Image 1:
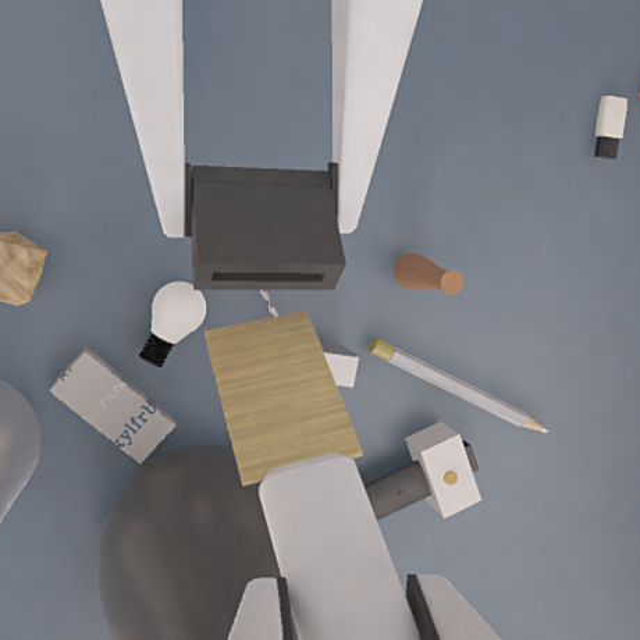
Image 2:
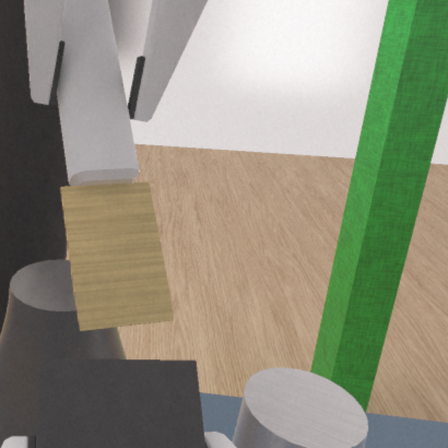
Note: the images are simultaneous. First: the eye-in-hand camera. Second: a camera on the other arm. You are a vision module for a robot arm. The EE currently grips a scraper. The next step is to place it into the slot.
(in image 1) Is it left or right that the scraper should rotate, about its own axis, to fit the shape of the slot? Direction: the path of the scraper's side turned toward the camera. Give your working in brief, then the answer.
Across its leading end, its midline runs from (204, 331) to (305, 311)
Matched to the slot, that would run from (204, 328) to (304, 315)
So it's rolled about 7° left
So: Right
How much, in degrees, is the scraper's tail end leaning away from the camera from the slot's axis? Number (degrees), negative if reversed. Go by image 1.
-8
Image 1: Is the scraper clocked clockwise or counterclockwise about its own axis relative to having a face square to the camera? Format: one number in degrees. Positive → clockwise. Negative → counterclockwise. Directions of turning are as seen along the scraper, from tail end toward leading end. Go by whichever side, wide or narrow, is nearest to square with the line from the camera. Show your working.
Across its leading end, its midline runs from (204, 331) to (305, 311)
Square to the camera, that would run from (206, 337) to (305, 305)
So it's rolled about 11° clockwise
So: 11
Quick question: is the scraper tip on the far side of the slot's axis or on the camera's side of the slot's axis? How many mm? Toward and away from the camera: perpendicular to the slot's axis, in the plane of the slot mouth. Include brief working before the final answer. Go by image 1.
Image 1: leading end at (255, 321), slot at (269, 277)
Image 2: leading end at (127, 325), slot at (115, 365)
Let g be the gap along the axis, d the offset away from image 1's camera, and s the offset to the right in image 1
s ≈ -4.1 mm
In image 1 it looks 9.4 mm out along the axis: 0.85 g + 0.53 d + 0.01 s = 9.4
In image 2 it looks 8.8 mm out along the axis: 0.98 g - 0.2 d + 0.07 s = 8.8
Solving: g = 9.7 mm, d = 2.2 mm
So: Far side, 2.2 mm
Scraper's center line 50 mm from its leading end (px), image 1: (328, 543)
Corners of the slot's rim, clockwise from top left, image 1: (213, 272), (326, 273), (322, 281), (211, 281)
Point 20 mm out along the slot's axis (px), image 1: (279, 357)
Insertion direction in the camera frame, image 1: [-0.11, -0.83, 0.55]
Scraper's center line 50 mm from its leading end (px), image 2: (97, 135)
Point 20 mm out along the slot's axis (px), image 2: (112, 279)
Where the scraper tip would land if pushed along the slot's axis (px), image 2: (129, 368)
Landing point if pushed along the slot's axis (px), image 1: (252, 284)
